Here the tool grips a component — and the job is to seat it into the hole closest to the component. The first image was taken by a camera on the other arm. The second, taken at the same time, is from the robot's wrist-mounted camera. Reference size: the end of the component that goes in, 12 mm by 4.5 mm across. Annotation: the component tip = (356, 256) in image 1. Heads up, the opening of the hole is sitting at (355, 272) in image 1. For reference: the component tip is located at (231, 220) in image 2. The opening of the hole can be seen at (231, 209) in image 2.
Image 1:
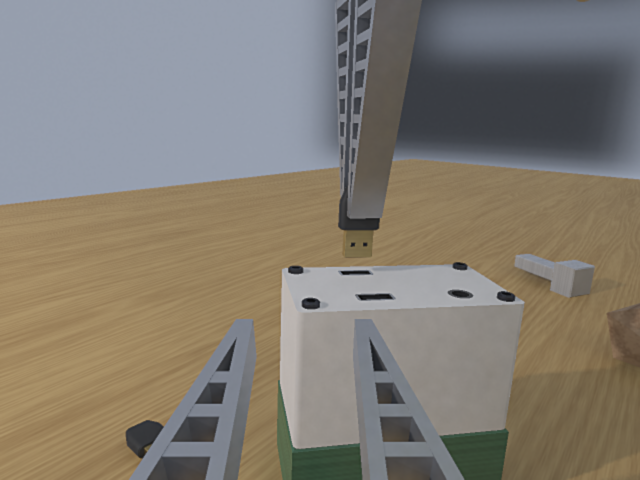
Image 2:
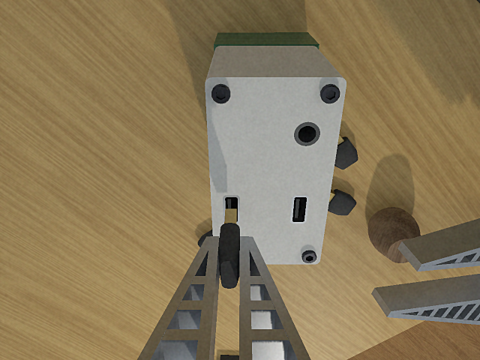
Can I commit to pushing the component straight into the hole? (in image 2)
Yes. It's lined up and straight, so slide it straight in.

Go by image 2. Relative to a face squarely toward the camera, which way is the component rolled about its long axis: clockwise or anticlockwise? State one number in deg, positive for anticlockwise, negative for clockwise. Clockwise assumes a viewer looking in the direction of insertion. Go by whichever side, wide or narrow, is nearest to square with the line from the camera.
3
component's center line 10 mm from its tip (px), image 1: (358, 233)
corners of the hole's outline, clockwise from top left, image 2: (225, 197), (237, 197), (237, 221), (225, 221)
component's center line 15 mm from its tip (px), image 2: (230, 245)
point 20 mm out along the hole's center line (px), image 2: (230, 241)
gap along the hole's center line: 7.5 mm
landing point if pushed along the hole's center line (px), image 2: (231, 209)
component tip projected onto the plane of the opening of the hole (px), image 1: (355, 272)

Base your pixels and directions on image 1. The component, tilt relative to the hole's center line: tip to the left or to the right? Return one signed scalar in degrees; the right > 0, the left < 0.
0
